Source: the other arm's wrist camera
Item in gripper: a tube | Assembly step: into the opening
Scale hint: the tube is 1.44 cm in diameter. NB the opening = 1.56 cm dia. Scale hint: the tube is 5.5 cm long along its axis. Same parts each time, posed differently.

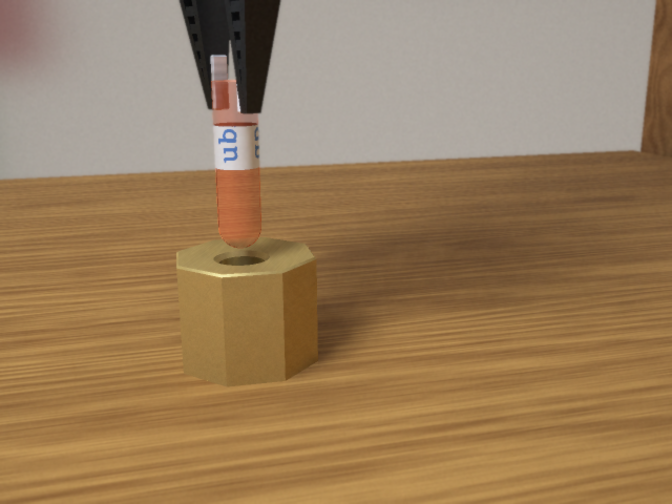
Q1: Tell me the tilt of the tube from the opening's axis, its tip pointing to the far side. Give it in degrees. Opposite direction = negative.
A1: 0

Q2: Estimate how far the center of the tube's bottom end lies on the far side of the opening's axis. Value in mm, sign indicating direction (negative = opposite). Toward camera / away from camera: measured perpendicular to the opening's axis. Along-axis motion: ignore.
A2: 0

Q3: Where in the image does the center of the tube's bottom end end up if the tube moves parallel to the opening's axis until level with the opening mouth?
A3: (241, 258)

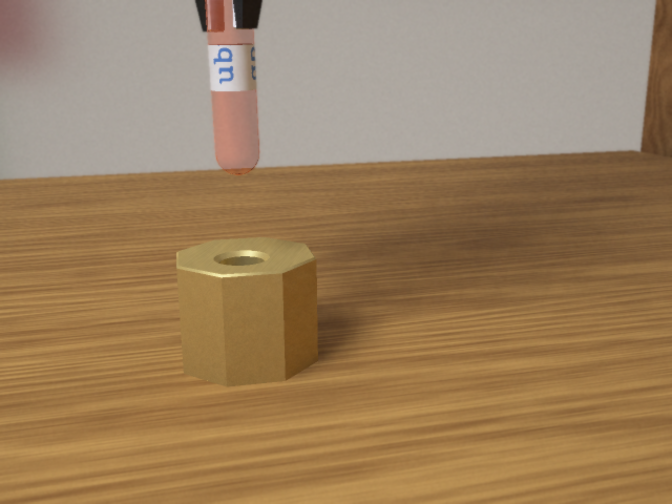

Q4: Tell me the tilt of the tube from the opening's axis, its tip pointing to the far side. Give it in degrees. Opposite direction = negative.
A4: 2

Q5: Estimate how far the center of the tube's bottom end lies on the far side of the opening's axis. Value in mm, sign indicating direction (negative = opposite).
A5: 0

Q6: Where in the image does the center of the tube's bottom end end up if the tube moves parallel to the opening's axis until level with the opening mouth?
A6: (242, 257)
